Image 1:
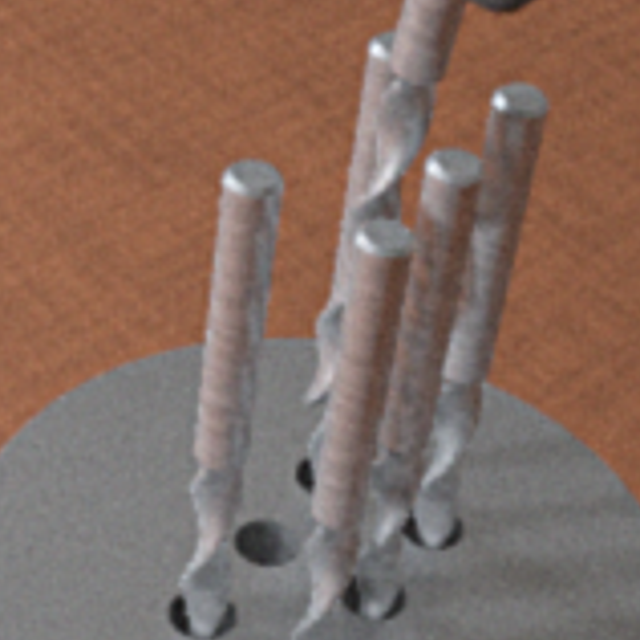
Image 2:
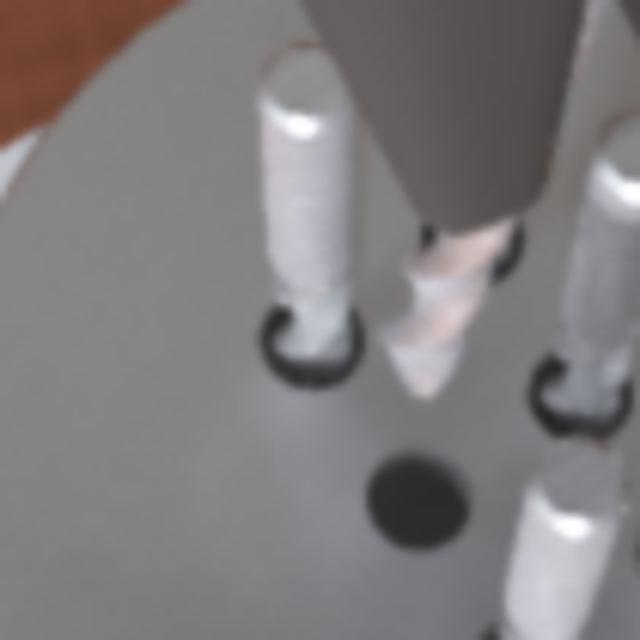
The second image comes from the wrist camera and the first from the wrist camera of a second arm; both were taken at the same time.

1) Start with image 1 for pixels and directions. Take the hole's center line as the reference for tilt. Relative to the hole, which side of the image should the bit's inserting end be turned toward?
Right
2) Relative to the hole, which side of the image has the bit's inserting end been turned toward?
Left
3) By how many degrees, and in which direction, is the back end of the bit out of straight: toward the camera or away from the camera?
3°, toward the camera
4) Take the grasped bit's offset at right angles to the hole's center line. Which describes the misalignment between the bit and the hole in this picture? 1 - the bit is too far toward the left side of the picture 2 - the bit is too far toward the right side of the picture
2
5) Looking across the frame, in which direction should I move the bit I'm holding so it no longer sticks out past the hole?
To the left.
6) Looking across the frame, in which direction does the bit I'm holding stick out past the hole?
To the right.
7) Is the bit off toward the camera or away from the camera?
away from the camera
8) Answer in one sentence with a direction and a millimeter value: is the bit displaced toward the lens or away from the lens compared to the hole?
It is displaced 3 mm away from the lens.
